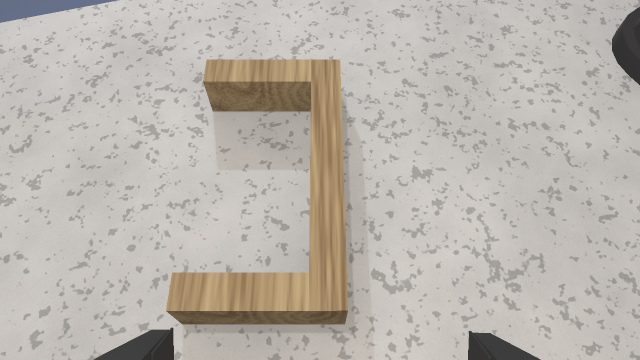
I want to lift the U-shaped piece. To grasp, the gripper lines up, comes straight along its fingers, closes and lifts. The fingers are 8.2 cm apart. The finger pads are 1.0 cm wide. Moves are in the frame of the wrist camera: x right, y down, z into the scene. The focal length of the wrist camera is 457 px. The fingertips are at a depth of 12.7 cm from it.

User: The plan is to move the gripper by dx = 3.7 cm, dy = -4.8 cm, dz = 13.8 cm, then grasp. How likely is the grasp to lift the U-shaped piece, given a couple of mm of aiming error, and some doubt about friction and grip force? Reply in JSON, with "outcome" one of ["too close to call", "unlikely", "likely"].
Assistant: {"outcome": "too close to call"}

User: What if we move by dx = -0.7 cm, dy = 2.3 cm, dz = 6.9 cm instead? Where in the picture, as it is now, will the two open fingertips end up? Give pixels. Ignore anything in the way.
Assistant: (208, 340) and (400, 342)

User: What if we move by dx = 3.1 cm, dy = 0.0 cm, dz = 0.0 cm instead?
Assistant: (286, 345) and (581, 348)

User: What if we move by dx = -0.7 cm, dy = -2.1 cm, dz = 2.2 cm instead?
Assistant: (174, 256) and (424, 259)

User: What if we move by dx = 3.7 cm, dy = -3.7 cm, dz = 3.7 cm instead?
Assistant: (308, 205) and (537, 207)

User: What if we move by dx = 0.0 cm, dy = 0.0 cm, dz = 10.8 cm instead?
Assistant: (240, 269) and (400, 271)
